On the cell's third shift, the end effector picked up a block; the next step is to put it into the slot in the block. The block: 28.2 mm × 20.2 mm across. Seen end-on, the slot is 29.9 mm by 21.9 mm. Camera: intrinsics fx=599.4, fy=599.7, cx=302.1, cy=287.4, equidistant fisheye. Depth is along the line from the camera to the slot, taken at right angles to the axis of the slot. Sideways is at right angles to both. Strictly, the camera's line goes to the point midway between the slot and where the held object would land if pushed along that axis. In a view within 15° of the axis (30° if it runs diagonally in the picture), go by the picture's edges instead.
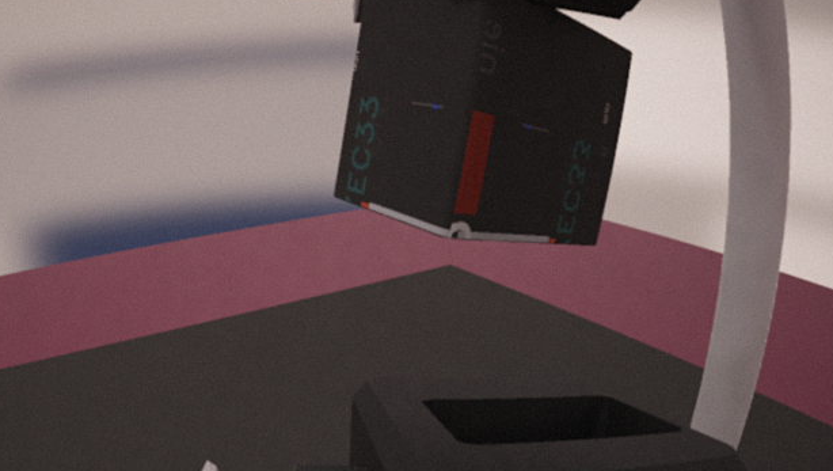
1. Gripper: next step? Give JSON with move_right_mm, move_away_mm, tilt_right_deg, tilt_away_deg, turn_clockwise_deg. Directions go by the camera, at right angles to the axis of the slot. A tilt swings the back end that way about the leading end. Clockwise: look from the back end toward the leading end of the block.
{"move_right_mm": 10.9, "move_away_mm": 4.5, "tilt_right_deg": -12, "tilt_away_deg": 11, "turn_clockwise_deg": 31}
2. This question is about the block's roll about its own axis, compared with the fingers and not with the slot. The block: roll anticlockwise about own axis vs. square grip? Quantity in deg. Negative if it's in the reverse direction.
33.8
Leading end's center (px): (471, 220)
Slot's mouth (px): (548, 416)
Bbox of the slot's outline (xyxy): [419, 394, 688, 445]
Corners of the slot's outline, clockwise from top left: (419, 399), (605, 394), (688, 431), (461, 445)
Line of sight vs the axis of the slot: 76.4°
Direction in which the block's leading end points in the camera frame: [-0.15, 0.95, 0.29]
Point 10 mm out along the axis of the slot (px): (554, 338)
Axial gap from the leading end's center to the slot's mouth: 24.2 mm
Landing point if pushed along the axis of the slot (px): (462, 419)
